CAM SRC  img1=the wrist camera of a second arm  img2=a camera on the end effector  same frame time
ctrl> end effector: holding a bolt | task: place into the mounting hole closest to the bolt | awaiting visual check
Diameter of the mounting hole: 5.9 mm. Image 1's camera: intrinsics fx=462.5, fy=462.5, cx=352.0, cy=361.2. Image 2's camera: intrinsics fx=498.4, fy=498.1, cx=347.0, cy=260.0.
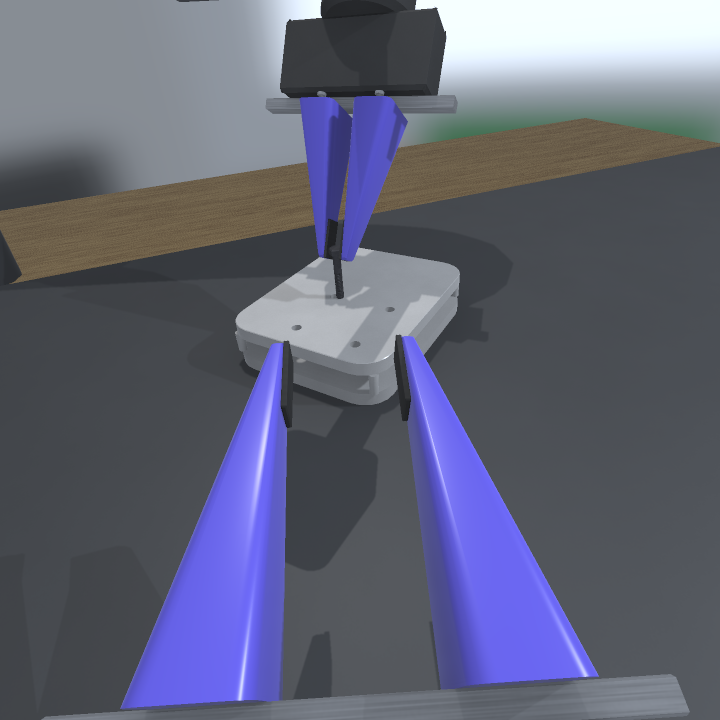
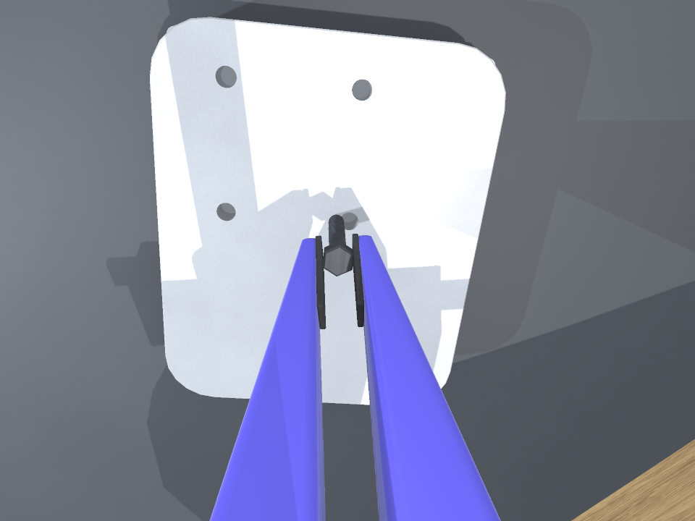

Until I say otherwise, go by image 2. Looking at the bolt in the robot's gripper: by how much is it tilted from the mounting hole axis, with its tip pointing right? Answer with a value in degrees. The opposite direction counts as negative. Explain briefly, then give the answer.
Tip at x=336, y=221
30 mm back along its center line: x=338, y=257
If it were straight, that would be at x=338, y=257
The difference has a component of 0.0 px left
At about 3.79 px/mm, that's 0.0 / 3.79 = 0.0 mm
Its tail end leans asin(0.0 / 30) = 0° that way
Answer: 0
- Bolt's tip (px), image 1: x=340, y=297
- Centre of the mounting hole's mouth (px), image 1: x=334, y=296
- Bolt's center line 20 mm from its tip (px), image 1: x=337, y=267
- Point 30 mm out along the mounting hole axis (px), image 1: x=329, y=251
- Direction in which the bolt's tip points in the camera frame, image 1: [0.07, 0.80, 0.59]
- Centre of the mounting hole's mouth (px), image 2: x=349, y=221
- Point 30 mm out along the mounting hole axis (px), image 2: x=353, y=257
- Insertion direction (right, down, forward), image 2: [-0.04, -0.39, 0.92]
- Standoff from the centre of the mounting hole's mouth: 0.1 mm
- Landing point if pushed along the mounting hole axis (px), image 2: x=336, y=221
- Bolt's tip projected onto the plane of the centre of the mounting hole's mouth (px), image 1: x=340, y=297
